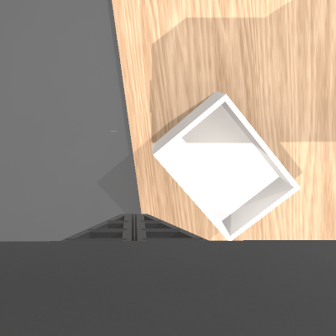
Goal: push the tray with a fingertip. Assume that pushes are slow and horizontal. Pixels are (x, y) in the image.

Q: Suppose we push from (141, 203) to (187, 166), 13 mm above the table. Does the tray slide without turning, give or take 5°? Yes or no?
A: No
